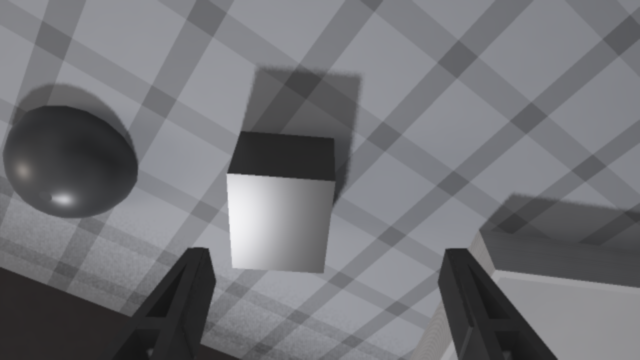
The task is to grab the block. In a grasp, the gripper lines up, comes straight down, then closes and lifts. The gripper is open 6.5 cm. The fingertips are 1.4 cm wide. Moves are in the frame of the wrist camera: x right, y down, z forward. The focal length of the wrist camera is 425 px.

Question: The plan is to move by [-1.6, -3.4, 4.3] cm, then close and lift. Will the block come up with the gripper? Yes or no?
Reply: No

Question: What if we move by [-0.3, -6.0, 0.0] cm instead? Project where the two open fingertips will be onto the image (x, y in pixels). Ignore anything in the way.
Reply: [204, 56] and [432, 55]

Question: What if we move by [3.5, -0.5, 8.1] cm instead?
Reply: [329, 221] and [466, 221]

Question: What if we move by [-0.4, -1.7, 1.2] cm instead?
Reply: [211, 204] and [418, 204]
